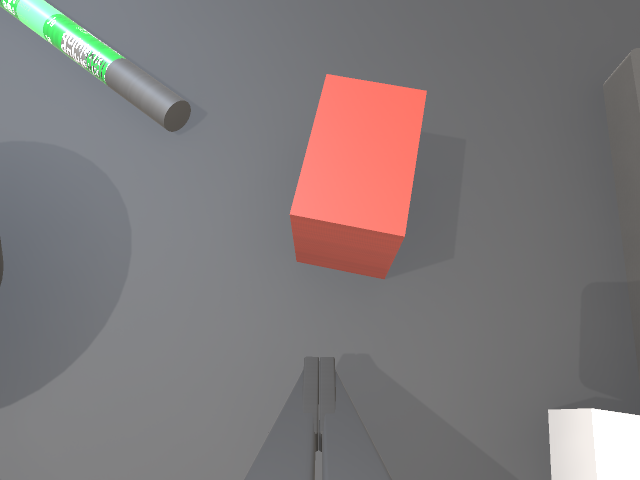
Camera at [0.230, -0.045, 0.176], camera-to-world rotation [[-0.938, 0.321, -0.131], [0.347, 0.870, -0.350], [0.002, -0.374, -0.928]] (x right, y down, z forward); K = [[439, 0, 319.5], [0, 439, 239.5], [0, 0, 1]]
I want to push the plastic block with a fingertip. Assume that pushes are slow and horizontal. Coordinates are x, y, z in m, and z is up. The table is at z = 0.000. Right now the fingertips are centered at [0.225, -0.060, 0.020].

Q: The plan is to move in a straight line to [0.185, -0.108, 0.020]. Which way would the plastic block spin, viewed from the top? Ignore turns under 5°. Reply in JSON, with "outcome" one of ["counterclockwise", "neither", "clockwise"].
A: {"outcome": "counterclockwise"}

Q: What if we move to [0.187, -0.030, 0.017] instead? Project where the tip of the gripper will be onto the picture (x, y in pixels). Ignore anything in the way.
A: [454, 412]

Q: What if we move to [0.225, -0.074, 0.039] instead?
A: [304, 317]
